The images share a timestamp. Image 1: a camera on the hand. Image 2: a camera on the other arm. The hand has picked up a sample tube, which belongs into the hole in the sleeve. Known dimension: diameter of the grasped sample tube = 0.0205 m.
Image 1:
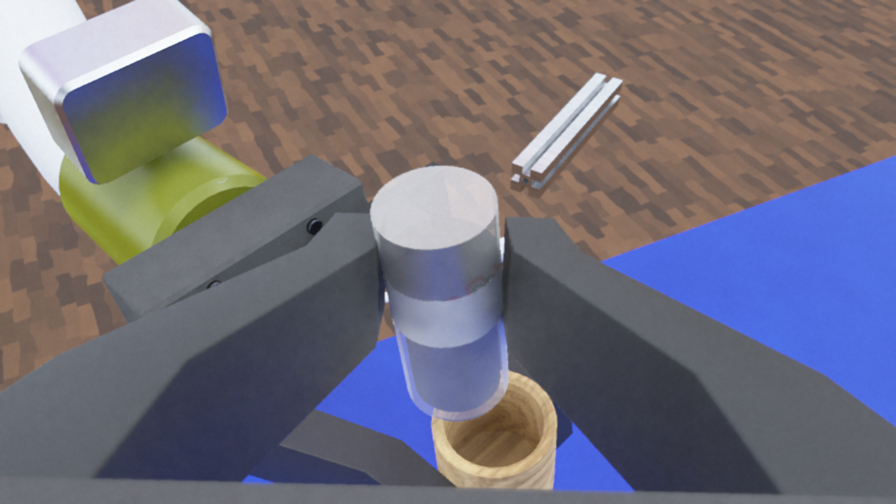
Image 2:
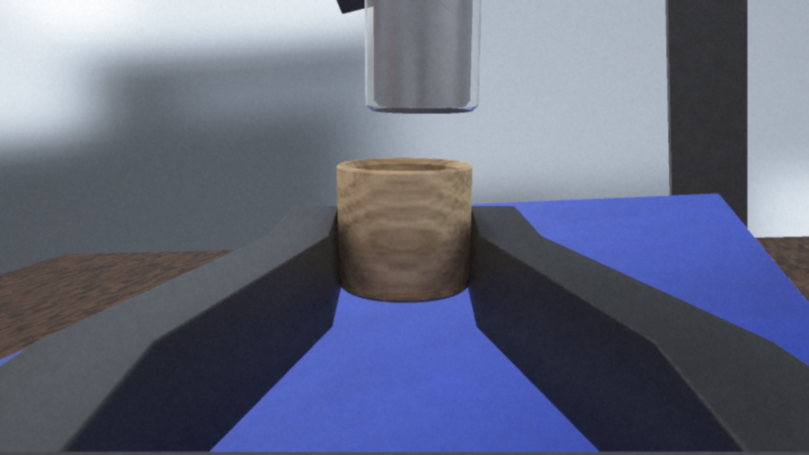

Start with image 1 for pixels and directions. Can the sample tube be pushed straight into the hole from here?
Not yet. Move the sample tube 6.7 mm to the right and 2.9 mm nearer to the camera. Then push it straight in.
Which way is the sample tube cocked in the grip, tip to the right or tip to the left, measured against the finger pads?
right
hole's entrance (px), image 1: [493, 419]
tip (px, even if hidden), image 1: [458, 381]
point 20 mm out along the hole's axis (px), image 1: [490, 361]
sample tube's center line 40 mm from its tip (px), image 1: [438, 236]
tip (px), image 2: [421, 110]
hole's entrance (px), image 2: [404, 164]
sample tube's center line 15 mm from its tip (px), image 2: [422, 24]
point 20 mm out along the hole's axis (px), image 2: [404, 57]
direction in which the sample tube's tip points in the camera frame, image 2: [0.00, 0.97, 0.23]
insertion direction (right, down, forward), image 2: [0.00, 0.98, 0.20]
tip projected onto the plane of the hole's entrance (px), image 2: [421, 168]
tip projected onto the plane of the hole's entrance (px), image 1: [461, 410]
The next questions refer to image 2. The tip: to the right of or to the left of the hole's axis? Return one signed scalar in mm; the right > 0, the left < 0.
3.2
